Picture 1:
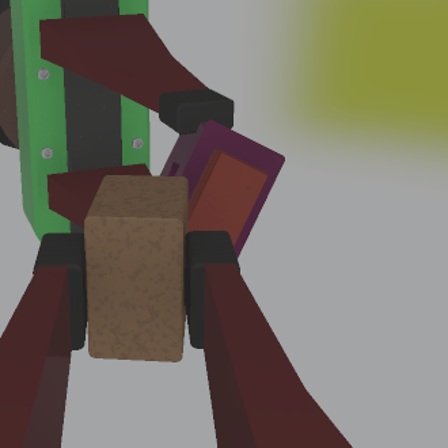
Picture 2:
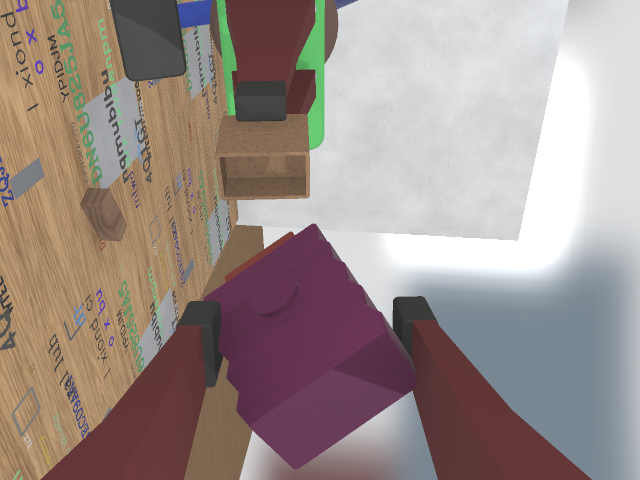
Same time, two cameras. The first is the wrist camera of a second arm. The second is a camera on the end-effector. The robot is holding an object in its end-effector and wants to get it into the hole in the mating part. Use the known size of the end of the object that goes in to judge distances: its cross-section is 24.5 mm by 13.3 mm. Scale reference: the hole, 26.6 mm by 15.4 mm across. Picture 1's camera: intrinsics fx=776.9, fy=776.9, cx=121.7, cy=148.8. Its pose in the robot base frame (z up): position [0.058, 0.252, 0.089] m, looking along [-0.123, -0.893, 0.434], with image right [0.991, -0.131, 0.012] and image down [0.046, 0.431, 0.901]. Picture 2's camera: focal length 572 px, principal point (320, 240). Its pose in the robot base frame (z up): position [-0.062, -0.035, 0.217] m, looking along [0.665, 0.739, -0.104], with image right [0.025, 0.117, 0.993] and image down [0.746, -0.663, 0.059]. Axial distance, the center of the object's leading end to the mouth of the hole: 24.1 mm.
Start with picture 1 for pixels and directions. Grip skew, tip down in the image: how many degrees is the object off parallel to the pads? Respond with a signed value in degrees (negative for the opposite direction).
-17.7
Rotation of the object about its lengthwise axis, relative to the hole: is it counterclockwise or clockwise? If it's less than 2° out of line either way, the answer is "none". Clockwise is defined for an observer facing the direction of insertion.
counterclockwise
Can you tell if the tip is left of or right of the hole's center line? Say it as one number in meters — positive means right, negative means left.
0.0168
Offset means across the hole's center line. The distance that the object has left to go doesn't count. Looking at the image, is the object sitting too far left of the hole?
No
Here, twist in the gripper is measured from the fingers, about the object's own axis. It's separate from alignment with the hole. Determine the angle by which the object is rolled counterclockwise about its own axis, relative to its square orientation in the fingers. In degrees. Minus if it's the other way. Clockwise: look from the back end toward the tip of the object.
28.7
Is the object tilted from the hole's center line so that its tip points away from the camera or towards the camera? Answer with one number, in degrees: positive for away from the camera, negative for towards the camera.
-18.4
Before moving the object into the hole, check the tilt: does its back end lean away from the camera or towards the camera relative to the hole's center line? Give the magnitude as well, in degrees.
away, 18.4°
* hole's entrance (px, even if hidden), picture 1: (145, 240)
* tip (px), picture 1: (224, 207)
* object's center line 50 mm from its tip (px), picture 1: (191, 197)
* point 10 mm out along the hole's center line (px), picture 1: (149, 222)
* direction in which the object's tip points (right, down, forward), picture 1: [0.07, -0.01, -1.00]
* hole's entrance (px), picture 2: (264, 176)
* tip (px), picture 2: (268, 267)
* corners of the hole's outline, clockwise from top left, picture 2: (219, 157), (305, 155), (306, 195), (224, 197)
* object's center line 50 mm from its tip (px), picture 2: (324, 375)
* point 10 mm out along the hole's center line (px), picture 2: (262, 195)
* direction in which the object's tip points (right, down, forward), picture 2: [-0.33, -0.47, 0.82]
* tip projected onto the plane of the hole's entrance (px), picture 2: (270, 217)
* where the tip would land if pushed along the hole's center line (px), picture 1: (224, 247)
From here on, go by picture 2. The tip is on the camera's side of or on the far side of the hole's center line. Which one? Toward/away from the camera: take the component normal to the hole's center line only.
far side
